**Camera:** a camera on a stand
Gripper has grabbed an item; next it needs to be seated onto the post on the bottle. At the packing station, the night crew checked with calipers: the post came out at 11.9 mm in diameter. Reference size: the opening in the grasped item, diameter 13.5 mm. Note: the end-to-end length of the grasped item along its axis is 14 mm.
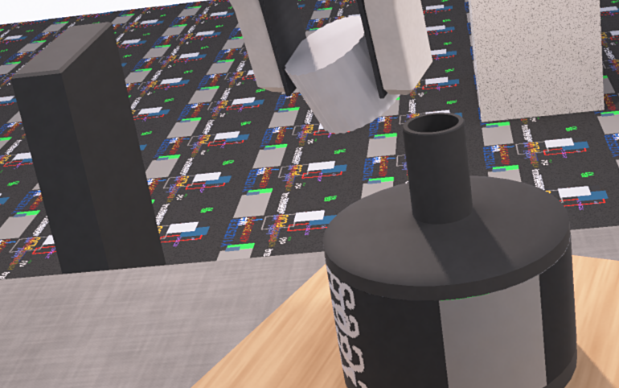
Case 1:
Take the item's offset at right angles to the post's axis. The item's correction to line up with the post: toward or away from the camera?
Toward
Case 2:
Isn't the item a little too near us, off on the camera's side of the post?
No
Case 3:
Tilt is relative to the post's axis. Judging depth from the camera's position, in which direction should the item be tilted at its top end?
Away from the camera's position
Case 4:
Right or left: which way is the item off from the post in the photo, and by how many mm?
Left, 13.0 mm
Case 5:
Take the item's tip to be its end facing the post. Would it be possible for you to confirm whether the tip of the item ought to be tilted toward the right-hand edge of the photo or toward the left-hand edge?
It ought to be tilted toward the left-hand edge.
